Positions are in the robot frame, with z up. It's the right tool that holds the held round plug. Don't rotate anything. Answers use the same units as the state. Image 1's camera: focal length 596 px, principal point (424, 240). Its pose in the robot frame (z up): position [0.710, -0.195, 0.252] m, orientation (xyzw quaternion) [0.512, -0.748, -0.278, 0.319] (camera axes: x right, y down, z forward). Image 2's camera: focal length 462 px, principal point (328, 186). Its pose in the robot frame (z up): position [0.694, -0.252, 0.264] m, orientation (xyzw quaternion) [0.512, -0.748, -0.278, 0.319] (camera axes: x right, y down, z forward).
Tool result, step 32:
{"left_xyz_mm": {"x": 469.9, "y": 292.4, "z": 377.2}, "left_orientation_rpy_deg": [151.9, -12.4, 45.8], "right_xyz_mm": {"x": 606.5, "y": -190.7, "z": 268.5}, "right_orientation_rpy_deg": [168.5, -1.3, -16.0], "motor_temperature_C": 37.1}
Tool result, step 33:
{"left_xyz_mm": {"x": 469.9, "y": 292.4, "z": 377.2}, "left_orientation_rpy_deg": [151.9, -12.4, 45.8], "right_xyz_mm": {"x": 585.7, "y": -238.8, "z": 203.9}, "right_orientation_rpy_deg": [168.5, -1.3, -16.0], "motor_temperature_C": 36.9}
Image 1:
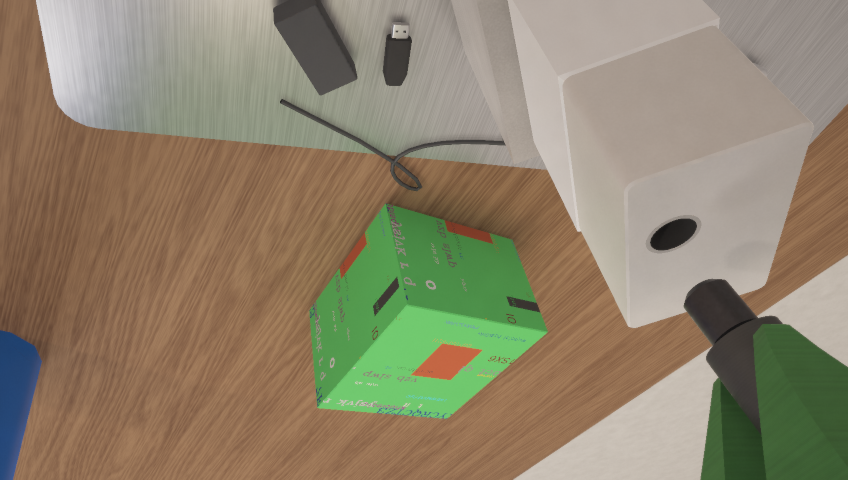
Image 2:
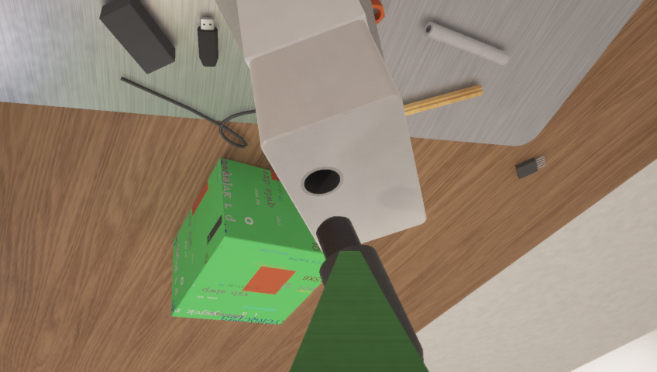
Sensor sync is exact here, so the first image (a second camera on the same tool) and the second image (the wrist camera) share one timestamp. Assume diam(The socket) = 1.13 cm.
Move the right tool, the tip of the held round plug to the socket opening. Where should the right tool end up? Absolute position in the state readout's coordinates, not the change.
{"x": 587.8, "y": -239.3, "z": 189.1}
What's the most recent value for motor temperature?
36.9 C
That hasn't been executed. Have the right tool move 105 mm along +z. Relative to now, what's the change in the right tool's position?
{"x": 0.0, "y": 0.0, "z": 105.0}
